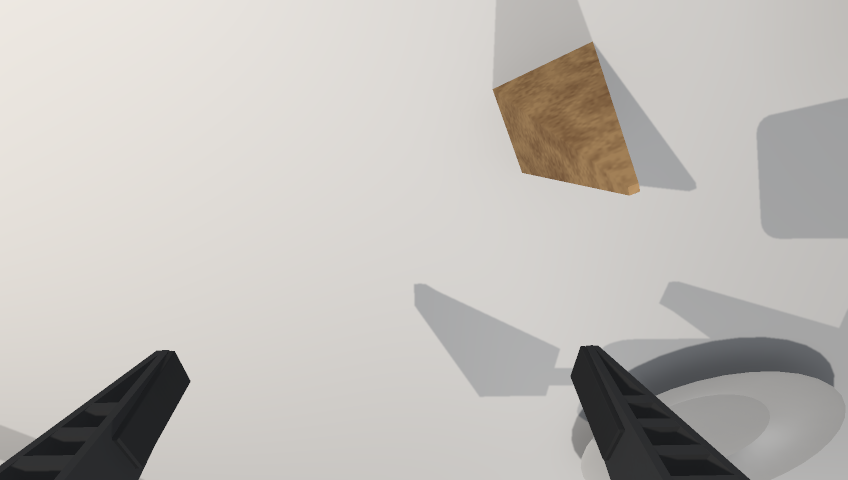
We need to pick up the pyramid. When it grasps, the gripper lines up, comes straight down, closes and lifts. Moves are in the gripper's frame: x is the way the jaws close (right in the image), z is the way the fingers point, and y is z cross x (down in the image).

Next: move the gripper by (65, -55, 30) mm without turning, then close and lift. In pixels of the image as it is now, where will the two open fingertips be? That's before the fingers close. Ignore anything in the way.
(419, 135) and (823, 135)

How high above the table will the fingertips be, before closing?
61 mm

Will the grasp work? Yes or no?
No

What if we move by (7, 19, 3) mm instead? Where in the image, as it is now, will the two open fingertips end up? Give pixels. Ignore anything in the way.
(231, 396) and (579, 391)

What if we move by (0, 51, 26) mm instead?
(258, 394) and (525, 391)
